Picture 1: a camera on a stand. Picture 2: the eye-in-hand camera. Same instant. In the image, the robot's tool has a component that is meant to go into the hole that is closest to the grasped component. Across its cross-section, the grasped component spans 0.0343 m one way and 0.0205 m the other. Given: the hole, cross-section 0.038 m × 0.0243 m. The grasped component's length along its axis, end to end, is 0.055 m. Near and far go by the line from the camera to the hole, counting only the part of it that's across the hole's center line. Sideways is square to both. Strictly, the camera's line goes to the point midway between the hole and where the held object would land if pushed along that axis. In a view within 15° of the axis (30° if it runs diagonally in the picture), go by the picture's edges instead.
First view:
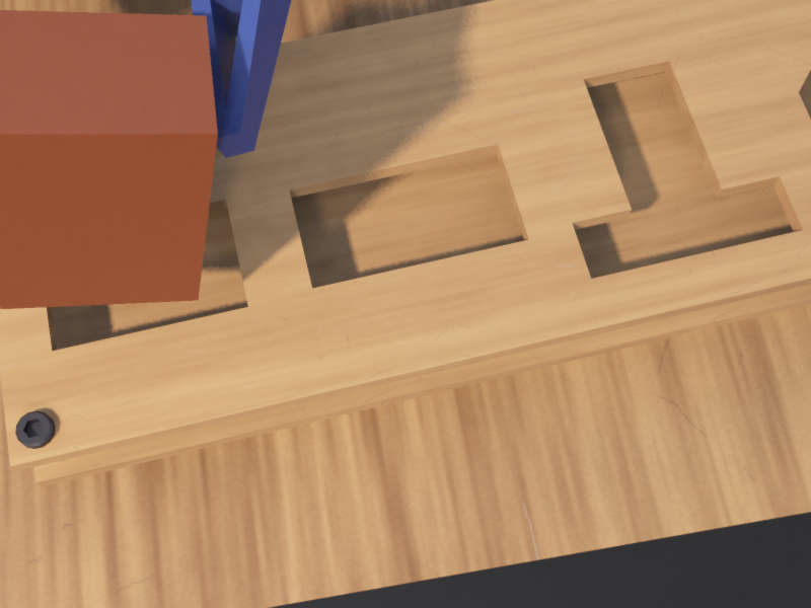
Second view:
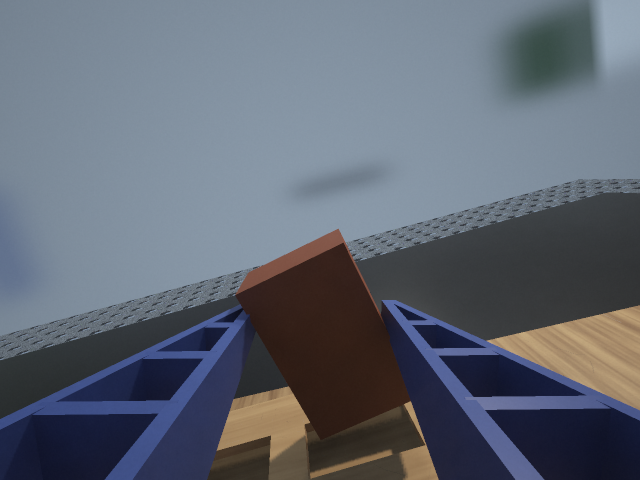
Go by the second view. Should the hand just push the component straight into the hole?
No. Swing the component's tail end 13.0° right, pivoting on its bottom. Twist it 5.4° counterclockwise, as seen from its tail end. Move the component 4.9 mm left. Then guide it straight in.

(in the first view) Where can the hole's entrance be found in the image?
(141, 272)

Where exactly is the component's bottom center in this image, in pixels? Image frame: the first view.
(99, 254)

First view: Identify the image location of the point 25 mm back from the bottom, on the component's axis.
(94, 184)

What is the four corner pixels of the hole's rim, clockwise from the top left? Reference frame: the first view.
(37, 239), (225, 199), (248, 306), (52, 351)

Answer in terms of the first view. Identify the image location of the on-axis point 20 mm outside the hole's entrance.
(115, 228)

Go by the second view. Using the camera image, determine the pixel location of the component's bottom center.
(365, 397)

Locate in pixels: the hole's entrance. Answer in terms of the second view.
(359, 433)

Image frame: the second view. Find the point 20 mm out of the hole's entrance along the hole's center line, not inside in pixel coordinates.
(346, 383)

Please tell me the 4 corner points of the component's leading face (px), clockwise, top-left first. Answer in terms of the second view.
(319, 397), (403, 359), (420, 397), (320, 440)

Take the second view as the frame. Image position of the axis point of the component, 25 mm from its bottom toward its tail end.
(333, 337)

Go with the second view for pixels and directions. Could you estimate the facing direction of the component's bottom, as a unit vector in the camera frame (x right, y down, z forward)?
[0.45, 0.87, 0.21]

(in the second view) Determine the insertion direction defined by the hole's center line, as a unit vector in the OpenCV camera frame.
[0.23, 0.95, 0.19]

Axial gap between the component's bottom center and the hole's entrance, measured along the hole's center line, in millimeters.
12.7 mm

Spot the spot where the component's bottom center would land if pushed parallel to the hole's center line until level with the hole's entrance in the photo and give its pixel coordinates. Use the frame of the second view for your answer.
(372, 428)

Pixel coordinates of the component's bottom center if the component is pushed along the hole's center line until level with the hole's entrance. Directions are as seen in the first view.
(117, 281)
